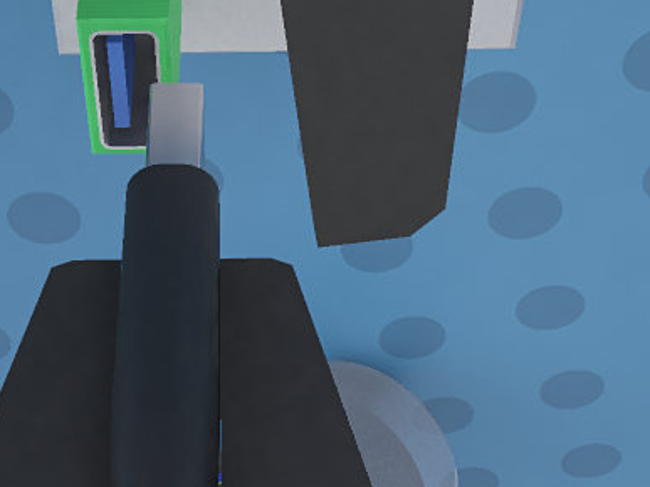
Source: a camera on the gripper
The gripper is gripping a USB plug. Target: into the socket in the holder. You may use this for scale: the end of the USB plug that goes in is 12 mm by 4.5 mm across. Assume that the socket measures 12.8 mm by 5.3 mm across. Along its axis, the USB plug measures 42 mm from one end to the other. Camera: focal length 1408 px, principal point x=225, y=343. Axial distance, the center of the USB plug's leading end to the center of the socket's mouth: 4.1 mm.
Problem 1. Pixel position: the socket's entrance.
x=128, y=92

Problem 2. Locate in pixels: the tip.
x=178, y=135

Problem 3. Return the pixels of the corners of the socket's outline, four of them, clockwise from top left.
x=91, y=34, x=154, y=33, x=162, y=145, x=104, y=146

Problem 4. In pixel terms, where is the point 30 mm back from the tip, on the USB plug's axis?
x=169, y=410

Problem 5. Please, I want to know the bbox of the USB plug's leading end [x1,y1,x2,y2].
[149, 81, 205, 185]

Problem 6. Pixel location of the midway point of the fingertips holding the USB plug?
x=173, y=278

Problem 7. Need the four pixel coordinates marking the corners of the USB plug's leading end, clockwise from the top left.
x=149, y=81, x=203, y=81, x=205, y=185, x=156, y=185

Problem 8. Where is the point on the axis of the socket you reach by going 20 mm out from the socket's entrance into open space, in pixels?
x=116, y=257

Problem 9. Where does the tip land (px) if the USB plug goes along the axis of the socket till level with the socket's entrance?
x=179, y=103

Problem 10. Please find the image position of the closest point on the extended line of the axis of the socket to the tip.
x=126, y=123

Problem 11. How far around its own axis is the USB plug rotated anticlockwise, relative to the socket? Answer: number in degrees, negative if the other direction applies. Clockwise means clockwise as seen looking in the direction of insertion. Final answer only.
-1

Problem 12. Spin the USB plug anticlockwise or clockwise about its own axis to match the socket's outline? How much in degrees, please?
Anticlockwise, 1°

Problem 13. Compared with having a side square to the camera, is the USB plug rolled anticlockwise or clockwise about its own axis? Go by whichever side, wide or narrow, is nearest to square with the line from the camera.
Anticlockwise

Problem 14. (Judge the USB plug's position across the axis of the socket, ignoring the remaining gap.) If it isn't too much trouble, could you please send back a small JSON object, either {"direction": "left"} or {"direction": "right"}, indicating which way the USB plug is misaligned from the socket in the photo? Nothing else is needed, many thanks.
{"direction": "right"}

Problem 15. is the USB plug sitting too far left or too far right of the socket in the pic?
too far right

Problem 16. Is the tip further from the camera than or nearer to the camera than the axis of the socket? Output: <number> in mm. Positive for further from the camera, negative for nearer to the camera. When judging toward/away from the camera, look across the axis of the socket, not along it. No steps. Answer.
1

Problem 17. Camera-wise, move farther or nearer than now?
Nearer
